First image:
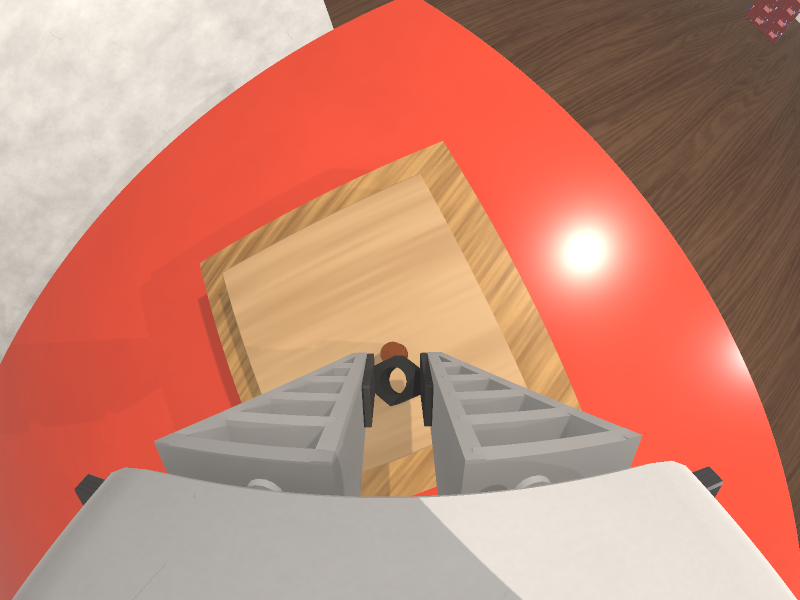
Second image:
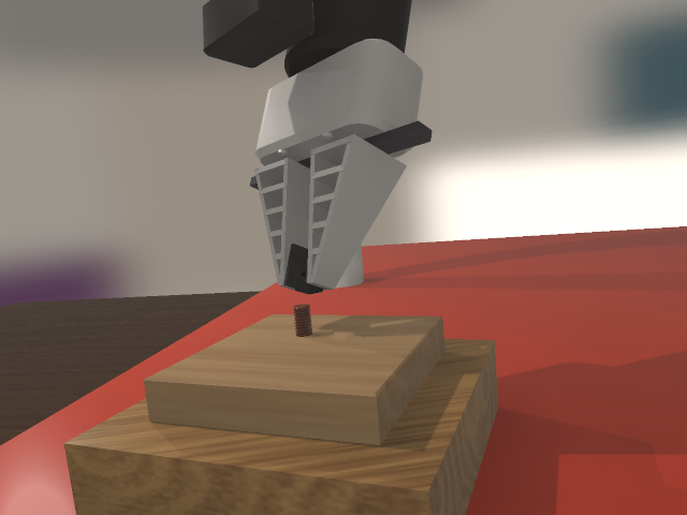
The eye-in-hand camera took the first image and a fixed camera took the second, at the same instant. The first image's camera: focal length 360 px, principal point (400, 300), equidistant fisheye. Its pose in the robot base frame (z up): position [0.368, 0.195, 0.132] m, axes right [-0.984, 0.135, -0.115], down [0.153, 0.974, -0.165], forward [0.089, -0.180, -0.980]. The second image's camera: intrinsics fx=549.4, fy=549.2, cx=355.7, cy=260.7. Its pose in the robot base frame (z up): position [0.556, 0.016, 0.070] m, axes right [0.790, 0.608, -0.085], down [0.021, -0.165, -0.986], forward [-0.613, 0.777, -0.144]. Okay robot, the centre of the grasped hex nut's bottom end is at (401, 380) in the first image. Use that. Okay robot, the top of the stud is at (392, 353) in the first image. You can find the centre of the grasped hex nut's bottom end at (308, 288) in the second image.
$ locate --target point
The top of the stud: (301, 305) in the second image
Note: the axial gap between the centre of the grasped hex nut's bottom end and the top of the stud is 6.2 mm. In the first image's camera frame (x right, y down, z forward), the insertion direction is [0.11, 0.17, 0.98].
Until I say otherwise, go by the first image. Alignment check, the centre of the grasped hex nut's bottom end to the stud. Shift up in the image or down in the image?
up
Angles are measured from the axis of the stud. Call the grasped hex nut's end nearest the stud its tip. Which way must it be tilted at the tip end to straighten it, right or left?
left
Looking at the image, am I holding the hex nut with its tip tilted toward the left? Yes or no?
No
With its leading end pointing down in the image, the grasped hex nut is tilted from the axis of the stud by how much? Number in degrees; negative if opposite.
0
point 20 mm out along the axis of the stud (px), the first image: (381, 352)
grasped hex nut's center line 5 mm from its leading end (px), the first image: (395, 380)
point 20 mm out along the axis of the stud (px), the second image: (296, 262)
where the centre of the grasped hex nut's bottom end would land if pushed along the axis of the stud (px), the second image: (309, 301)
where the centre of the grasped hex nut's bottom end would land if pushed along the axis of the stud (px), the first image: (404, 378)
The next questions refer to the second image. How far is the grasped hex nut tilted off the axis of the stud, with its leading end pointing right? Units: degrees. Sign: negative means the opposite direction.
-9
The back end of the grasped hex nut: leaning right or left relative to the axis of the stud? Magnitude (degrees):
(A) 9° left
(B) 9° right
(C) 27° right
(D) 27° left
B
